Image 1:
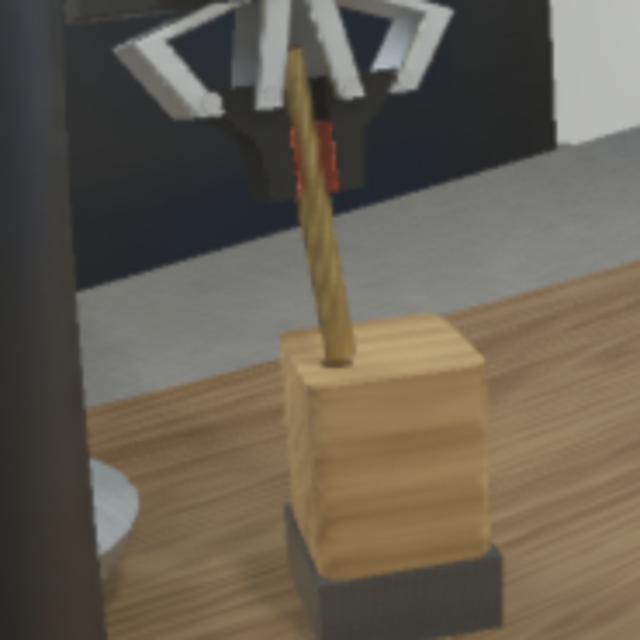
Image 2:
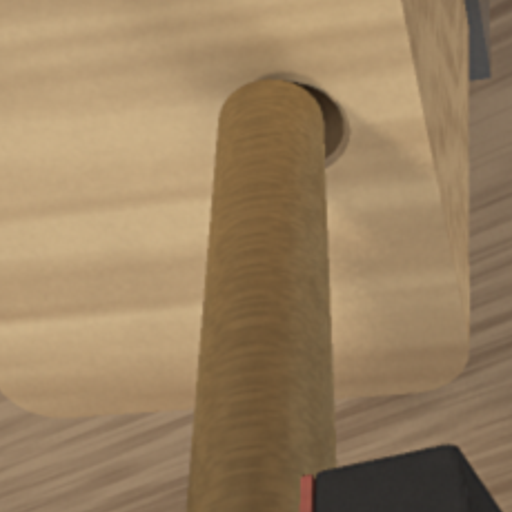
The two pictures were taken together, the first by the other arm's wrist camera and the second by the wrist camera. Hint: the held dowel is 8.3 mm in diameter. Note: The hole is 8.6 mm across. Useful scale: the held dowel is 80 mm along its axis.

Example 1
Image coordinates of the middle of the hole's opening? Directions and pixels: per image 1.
(336, 362)
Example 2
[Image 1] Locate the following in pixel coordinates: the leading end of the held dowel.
(340, 353)
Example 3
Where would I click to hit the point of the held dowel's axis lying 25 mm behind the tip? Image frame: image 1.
(324, 263)
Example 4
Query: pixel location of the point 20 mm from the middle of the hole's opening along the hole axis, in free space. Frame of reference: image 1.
(331, 288)
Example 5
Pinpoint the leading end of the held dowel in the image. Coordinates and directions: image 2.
(270, 124)
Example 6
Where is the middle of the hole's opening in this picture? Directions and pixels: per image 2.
(291, 129)
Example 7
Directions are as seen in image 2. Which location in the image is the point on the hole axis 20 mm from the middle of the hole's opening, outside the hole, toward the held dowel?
(262, 294)
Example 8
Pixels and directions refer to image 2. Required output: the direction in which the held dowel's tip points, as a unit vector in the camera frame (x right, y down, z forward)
[0.04, -0.57, 0.82]
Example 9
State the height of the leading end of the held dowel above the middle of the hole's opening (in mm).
3.2
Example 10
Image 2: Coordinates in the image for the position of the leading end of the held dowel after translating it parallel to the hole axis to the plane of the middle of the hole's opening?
(275, 101)
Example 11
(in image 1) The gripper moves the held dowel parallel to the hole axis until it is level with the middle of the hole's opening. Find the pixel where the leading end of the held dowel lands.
(341, 365)
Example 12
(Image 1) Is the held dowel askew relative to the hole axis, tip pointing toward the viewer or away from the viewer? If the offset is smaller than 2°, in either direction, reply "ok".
away
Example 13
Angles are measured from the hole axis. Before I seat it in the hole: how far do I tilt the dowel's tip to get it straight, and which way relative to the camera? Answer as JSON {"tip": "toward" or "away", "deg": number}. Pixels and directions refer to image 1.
{"tip": "toward", "deg": 3.3}
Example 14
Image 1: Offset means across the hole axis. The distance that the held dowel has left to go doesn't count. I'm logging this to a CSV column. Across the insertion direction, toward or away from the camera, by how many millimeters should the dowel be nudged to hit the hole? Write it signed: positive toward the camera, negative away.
-2.7
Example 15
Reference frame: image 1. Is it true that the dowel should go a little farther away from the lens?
Yes
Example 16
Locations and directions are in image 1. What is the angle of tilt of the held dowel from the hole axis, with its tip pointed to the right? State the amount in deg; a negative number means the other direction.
5.9
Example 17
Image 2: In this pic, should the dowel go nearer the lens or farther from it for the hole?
Farther
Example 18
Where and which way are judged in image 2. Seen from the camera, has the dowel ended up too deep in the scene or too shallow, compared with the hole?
Too shallow
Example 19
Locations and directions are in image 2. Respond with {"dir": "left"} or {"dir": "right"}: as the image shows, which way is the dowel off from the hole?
{"dir": "left"}
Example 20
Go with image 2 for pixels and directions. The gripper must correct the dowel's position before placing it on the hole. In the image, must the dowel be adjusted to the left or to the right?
To the right
